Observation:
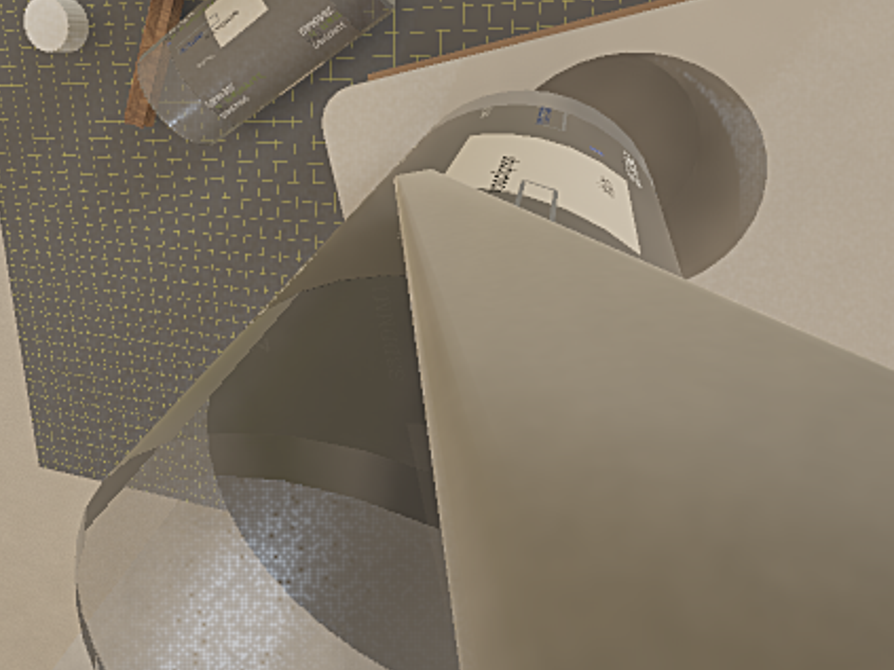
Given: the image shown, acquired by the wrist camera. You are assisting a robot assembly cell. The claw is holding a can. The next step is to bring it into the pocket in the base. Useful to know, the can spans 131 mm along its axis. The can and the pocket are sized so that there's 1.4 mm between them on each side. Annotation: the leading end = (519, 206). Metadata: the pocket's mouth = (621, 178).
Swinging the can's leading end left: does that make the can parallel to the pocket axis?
Yes

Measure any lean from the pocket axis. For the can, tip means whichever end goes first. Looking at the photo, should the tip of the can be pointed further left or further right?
It should be pointed further left.

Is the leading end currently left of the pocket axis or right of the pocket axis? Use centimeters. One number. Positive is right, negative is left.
-2.57

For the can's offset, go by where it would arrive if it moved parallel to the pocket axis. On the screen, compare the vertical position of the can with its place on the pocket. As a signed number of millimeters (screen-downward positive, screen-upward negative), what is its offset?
+7.4 mm

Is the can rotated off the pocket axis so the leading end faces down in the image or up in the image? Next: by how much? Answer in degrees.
7 degrees up

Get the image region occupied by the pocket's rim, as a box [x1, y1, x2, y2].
[493, 53, 767, 292]

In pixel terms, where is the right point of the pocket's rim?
(765, 186)

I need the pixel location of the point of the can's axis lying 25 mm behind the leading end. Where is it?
(509, 243)

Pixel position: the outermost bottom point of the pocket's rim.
(606, 291)

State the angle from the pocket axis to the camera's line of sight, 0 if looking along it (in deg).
15

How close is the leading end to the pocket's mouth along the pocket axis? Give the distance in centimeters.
Can't tell exactly when looking along the axis: roughly 0.30 to 2.20 cm. A side view would help.

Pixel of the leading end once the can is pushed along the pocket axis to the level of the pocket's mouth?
(519, 197)
